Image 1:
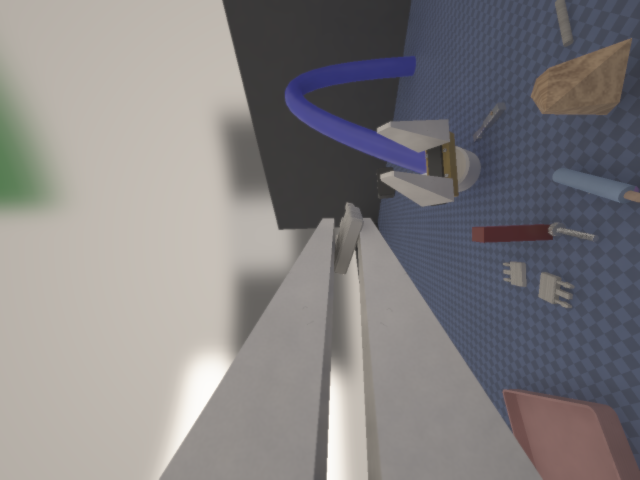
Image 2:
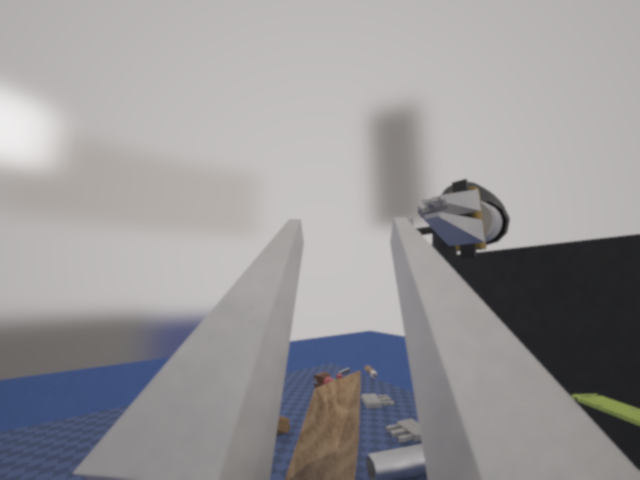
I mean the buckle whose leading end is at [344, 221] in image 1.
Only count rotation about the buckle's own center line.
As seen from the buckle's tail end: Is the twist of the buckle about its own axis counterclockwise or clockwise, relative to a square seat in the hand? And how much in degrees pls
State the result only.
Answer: 17° clockwise
